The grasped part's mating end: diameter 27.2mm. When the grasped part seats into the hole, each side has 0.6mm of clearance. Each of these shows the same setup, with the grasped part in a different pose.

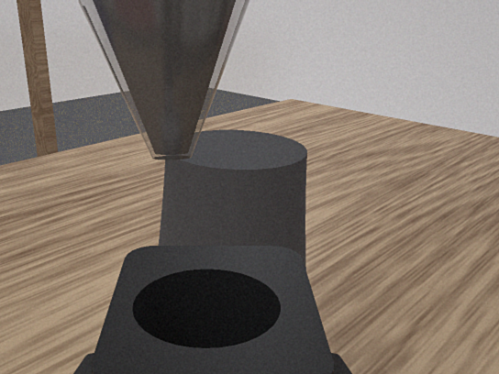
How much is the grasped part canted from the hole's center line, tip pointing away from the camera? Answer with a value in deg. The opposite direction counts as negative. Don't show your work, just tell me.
-10

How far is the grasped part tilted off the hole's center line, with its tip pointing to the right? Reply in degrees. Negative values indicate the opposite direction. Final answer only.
1

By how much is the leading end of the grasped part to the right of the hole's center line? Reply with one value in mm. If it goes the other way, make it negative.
-5.8

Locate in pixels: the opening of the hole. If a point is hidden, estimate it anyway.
[206, 303]

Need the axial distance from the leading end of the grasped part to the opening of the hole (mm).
27.5 mm

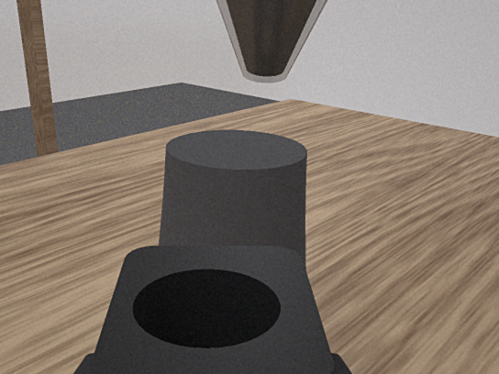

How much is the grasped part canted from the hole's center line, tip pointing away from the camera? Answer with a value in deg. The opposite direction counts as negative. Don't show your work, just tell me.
10

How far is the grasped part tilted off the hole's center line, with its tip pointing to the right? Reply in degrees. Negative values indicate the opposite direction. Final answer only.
-1

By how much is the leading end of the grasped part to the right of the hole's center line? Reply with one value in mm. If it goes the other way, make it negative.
9.2

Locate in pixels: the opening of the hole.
[206, 303]

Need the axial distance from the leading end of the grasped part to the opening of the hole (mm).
41.8 mm

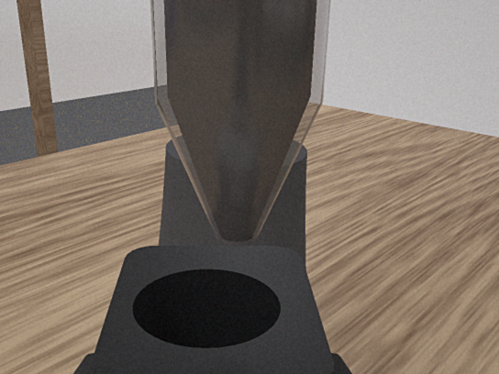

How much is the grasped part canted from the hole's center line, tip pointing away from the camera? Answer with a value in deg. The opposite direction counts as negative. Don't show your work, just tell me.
-4

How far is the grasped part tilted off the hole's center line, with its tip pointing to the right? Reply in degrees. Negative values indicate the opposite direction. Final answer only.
0

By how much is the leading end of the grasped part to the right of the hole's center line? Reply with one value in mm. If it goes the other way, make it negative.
5.5

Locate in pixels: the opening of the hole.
[206, 303]

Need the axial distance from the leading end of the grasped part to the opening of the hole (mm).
13.1 mm

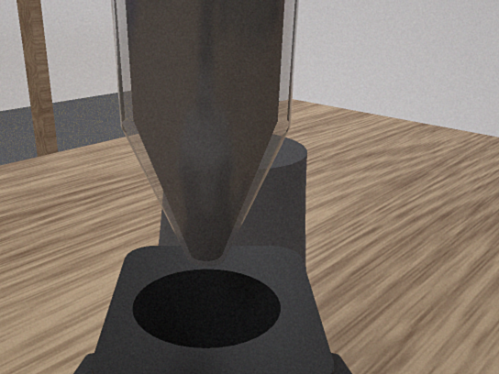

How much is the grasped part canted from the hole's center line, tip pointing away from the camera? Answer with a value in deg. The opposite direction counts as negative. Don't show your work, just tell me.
0

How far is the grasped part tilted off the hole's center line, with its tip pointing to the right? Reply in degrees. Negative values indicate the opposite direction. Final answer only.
0

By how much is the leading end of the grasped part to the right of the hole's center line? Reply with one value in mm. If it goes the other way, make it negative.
0.0

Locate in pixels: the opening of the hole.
[206, 303]

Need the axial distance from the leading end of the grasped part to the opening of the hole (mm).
10.0 mm

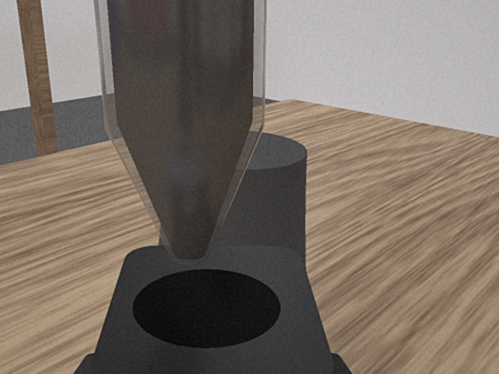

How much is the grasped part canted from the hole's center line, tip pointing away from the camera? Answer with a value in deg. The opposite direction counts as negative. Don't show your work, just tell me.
-6

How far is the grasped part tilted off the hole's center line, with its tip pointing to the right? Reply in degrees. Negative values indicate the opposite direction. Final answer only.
1

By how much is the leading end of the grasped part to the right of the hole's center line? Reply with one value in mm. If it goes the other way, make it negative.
-3.1

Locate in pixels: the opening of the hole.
[206, 303]

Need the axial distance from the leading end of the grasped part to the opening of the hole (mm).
8.4 mm

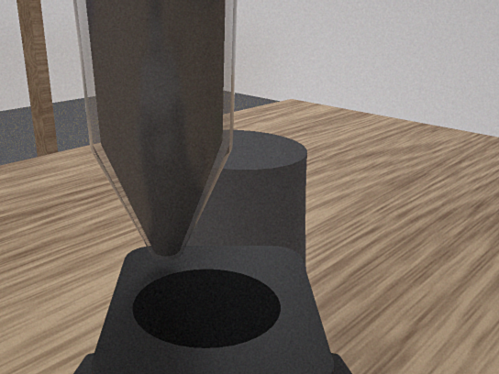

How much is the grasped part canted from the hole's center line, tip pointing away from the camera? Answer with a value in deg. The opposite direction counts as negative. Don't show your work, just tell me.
4

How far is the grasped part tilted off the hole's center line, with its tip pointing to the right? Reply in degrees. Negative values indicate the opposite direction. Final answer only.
0

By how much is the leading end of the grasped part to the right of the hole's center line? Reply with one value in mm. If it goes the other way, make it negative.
-7.8

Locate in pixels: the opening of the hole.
[206, 303]

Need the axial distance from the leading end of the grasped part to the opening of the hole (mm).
2.7 mm

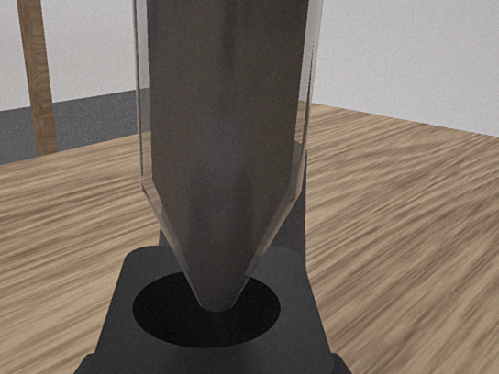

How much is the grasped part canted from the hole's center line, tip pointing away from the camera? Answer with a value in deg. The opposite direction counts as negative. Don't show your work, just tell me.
2

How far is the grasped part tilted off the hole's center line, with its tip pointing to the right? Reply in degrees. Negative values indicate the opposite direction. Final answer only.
-1

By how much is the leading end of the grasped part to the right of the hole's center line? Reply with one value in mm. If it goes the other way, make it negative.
1.9

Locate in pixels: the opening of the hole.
[206, 303]

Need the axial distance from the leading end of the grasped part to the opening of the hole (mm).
0.3 mm

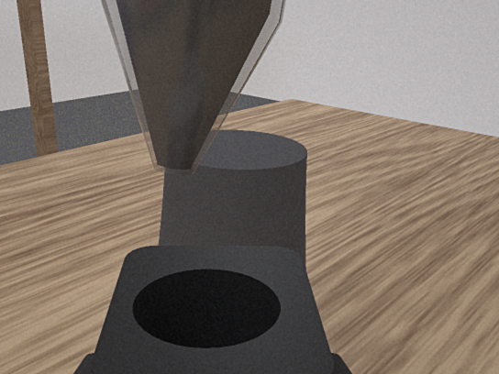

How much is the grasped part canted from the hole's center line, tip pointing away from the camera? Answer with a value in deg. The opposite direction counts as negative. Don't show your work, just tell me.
-3

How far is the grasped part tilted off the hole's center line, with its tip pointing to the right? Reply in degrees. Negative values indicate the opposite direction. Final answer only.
-8

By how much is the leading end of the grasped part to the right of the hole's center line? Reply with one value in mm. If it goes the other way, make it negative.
-5.4

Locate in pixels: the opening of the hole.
[206, 303]

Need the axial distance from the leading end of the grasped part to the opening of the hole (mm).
26.9 mm
